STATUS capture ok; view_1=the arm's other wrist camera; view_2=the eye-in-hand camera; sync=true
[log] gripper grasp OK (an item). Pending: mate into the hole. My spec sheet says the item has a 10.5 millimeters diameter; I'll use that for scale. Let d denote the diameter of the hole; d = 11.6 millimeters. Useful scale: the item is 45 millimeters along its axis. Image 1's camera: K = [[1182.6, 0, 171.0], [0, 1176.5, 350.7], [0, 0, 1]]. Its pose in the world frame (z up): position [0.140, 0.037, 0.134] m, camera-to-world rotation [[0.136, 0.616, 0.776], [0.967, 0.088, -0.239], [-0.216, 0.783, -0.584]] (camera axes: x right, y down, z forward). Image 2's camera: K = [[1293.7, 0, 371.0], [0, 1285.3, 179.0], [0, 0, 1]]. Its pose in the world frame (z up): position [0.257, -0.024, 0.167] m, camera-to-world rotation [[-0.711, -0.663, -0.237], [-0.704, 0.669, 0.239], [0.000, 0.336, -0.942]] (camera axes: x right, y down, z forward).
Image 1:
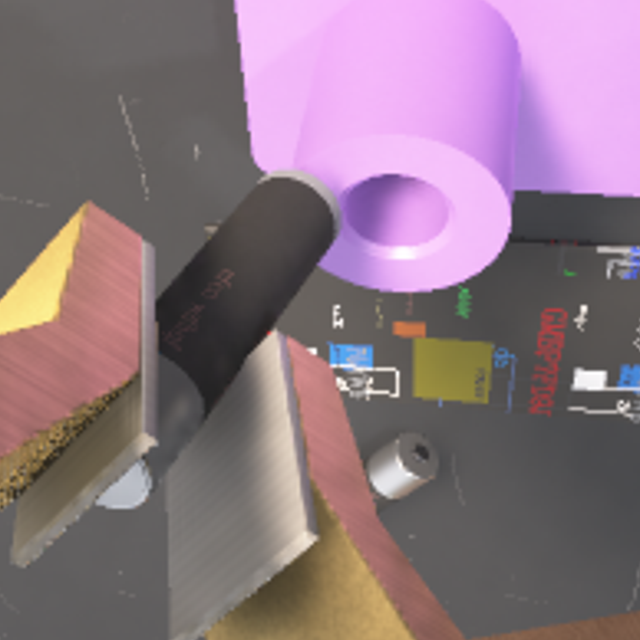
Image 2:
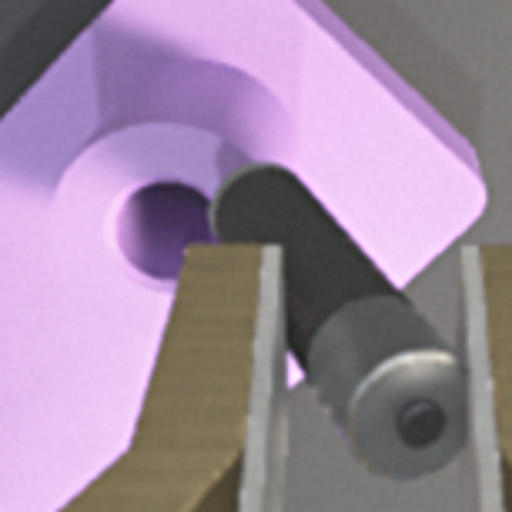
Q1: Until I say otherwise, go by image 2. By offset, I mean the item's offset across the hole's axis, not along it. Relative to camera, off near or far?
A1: Near
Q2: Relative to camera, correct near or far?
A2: Far
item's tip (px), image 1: (298, 209)
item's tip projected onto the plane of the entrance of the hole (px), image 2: (261, 196)
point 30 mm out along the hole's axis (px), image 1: (362, 440)
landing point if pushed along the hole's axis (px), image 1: (302, 187)
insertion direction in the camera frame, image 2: [0.00, -0.34, 0.94]
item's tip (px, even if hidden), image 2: (259, 208)
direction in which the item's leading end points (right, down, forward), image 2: [-0.33, -0.32, 0.89]
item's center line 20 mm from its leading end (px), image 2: (317, 286)
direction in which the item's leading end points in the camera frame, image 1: [0.46, -0.57, 0.68]
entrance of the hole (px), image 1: (394, 218)
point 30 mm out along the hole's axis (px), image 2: (115, 370)
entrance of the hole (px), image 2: (168, 235)
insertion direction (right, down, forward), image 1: [0.22, -0.78, 0.58]
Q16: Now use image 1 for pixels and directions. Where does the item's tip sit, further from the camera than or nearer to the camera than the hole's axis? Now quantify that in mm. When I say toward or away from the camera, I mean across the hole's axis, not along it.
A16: 2 mm nearer
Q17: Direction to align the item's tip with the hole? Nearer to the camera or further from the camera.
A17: further
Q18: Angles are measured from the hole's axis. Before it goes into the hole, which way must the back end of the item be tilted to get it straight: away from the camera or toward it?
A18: The back end must be tilted 12° away from the camera.
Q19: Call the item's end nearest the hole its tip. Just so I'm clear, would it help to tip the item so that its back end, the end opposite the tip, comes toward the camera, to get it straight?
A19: No
